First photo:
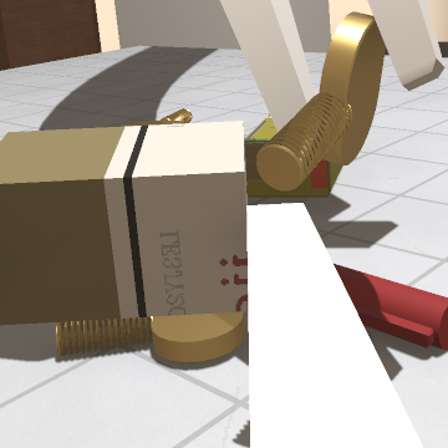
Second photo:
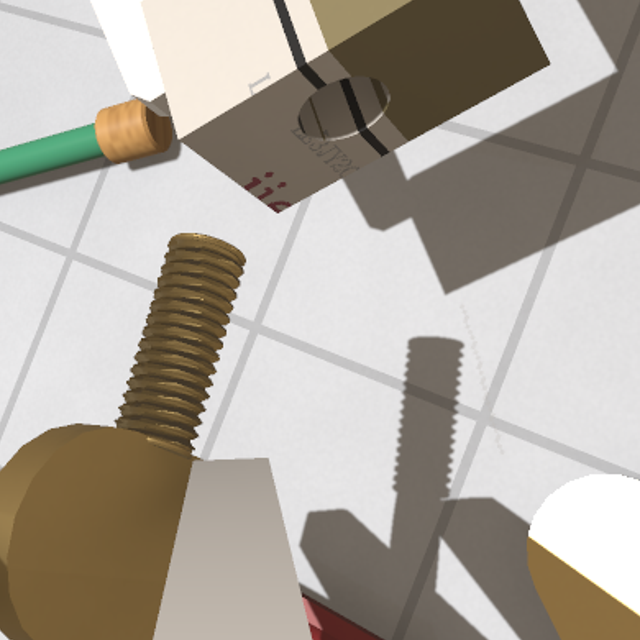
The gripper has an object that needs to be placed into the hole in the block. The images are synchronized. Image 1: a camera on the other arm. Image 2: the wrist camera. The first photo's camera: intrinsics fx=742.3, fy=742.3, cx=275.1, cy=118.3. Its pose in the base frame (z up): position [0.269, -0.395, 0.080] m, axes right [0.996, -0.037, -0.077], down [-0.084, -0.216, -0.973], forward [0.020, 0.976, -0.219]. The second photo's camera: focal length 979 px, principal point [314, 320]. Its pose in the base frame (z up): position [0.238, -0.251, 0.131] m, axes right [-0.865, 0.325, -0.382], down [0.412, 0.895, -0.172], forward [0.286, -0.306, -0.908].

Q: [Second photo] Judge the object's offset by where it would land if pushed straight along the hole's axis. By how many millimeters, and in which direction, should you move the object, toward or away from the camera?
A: 7 mm toward the camera
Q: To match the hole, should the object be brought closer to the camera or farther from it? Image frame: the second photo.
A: Closer
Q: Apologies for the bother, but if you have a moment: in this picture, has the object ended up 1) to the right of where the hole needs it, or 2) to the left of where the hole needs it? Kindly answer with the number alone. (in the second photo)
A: 2
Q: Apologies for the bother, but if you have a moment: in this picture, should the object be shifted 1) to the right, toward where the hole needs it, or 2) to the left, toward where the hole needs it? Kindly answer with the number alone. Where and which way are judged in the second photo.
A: 1
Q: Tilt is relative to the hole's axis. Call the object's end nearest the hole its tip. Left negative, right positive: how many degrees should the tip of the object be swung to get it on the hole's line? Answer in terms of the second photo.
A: -30°
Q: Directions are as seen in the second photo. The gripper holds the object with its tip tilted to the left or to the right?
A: The tip is tilted to the right.
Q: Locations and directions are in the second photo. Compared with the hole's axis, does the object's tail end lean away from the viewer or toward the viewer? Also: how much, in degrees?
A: Away, 4°
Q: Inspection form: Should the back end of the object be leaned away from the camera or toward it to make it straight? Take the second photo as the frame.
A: The back end should be leaned 4° toward the camera.
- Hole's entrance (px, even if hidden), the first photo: [150, 182]
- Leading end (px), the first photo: [278, 169]
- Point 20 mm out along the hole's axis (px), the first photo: [164, 131]
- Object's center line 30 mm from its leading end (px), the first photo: [352, 89]
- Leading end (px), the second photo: [208, 249]
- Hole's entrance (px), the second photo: [343, 109]
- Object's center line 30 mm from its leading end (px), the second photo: [120, 554]
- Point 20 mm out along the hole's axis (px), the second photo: [411, 292]
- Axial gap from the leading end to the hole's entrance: 5 mm
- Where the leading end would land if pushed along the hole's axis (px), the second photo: [196, 203]
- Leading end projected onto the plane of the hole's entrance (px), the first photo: [280, 184]
